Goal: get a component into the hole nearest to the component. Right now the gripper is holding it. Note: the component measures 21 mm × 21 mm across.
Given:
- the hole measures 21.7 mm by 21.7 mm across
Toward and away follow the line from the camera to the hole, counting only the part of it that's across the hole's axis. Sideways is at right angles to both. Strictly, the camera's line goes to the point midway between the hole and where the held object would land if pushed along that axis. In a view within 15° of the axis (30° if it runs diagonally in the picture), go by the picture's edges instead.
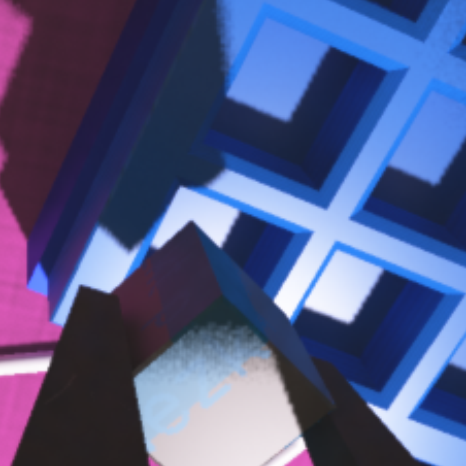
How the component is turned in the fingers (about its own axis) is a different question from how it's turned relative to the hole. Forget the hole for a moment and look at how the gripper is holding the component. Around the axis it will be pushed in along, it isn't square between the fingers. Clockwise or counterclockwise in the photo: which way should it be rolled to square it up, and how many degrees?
counterclockwise, 27 degrees
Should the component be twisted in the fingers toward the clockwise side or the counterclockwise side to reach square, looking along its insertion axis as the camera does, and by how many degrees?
the counterclockwise side, 27 degrees
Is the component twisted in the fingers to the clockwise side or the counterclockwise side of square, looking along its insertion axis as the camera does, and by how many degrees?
the clockwise side, 27 degrees
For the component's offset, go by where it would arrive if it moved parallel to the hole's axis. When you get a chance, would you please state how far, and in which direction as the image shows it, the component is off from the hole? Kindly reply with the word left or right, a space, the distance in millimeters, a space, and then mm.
left 6.0 mm
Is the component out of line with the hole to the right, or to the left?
left
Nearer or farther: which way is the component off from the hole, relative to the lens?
Nearer
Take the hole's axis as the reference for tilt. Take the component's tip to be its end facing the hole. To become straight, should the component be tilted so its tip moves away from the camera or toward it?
It should be tilted so its tip moves toward the camera.
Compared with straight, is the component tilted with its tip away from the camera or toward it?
It's tilted with its tip away from the camera.
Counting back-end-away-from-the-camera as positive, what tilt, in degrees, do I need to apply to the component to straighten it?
4 degrees
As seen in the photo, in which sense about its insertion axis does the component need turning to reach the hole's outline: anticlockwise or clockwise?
anticlockwise
